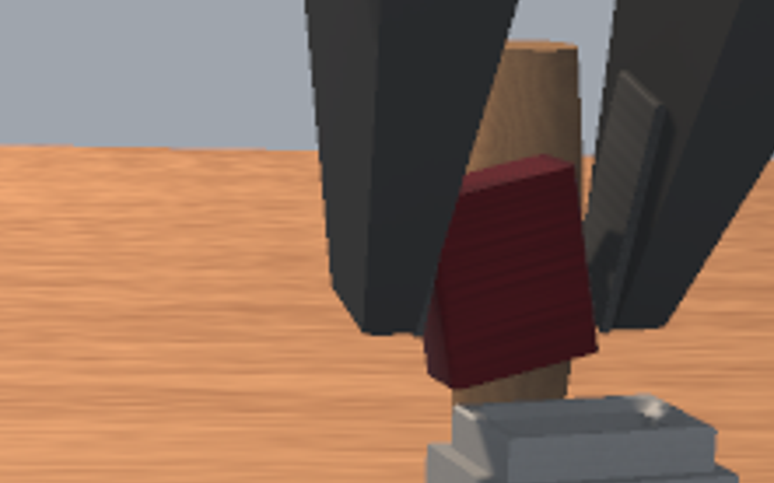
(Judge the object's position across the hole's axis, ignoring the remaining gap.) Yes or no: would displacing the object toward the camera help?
Yes
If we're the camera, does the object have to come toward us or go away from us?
toward us
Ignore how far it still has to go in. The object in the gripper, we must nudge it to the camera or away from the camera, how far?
To the camera, 7.7 mm.
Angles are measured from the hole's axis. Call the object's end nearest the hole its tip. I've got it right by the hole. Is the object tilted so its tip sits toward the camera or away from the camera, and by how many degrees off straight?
Tip away from the camera, 5°
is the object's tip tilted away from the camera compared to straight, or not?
yes
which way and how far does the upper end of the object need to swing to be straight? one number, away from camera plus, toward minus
+5°
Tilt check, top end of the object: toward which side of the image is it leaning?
Left
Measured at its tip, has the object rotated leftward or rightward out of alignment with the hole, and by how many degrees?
Rightward, 11°
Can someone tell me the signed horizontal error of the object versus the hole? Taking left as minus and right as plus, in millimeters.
-8.1 mm
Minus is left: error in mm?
-8.1 mm
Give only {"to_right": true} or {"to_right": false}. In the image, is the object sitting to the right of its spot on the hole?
{"to_right": false}
